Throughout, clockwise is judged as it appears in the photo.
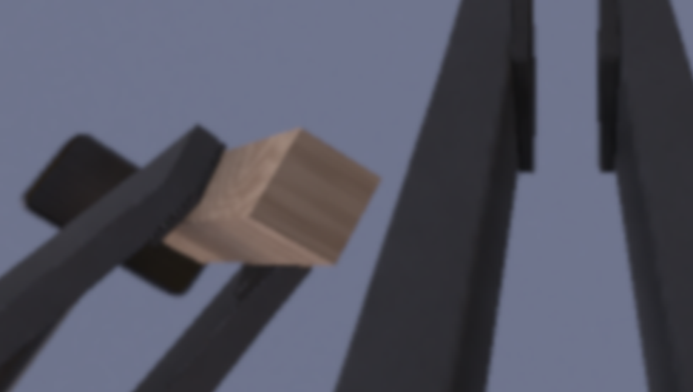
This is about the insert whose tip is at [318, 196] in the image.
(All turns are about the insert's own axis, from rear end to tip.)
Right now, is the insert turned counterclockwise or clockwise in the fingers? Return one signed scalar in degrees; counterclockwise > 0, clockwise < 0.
4.2
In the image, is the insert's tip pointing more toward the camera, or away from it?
Toward
